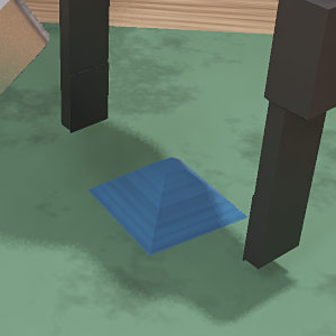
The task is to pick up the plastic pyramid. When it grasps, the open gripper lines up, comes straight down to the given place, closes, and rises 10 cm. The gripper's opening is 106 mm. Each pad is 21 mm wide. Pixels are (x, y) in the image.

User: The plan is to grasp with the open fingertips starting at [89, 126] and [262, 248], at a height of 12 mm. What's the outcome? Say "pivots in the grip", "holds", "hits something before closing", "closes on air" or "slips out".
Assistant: slips out
